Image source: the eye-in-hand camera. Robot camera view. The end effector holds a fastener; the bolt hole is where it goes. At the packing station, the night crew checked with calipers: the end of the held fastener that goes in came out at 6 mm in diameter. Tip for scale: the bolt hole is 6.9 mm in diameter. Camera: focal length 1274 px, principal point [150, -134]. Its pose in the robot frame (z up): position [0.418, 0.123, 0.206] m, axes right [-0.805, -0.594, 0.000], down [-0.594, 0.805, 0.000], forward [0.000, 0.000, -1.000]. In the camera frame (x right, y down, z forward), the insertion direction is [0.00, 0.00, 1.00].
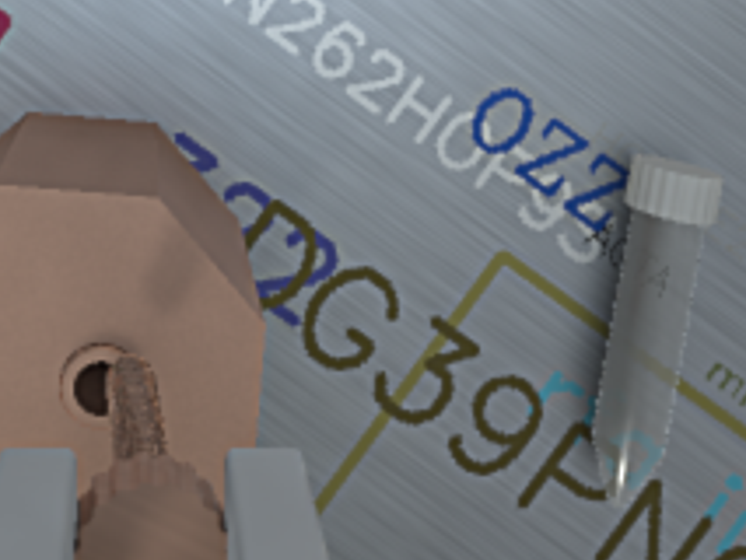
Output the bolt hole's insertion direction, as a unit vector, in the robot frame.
[0.00, 0.00, -1.00]

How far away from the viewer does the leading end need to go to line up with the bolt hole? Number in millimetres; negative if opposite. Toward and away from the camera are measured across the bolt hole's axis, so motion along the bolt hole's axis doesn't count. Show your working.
Leading end at [130, 377], bolt hole at [100, 388]
Gap along the axis ≈ 4.6 mm
Pushed straight in, it lands at [131, 362]
Its miss has a component of 27.8 px toward the viewer
Scale that way ≈ 8.06 px/mm
Offset = 27.8 / 8.06 = 3.4 mm
So: 3.4

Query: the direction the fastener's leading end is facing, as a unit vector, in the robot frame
[0.06, 0.02, -1.00]

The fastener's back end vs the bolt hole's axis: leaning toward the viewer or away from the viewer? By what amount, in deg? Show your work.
Leading end at [130, 377]
30 mm back along its center line: [146, 508]
If it were straight, that would be at [125, 502]
The difference has a component of 5.0 px away from the viewer
At about 10.32 px/mm, that's 5.0 / 10.32 = 0.5 mm
Its back end leans asin(0.5 / 30) = 1° that way, so its leading end points toward the viewer
So: 1° away

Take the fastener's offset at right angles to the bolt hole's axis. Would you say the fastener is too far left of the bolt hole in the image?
No

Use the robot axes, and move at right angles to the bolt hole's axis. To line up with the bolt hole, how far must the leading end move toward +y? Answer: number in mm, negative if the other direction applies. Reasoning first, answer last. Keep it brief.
Move to the right ≈ -3.6 mm, along [-0.84, -0.54, 0.00]
Move away from the viewer ≈ 3.5 mm, along [-0.54, 0.84, 0.00]
y: -3.6 × -0.54 + 3.5 × 0.84 = 4.9 mm
So: 4.9

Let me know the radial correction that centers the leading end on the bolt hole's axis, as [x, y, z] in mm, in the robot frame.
[1.2, 4.8, 0.0]
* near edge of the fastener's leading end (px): [132, 354]
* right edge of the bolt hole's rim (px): [128, 390]
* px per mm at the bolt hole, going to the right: 8.1
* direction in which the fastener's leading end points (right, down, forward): [-0.06, -0.02, 1.00]
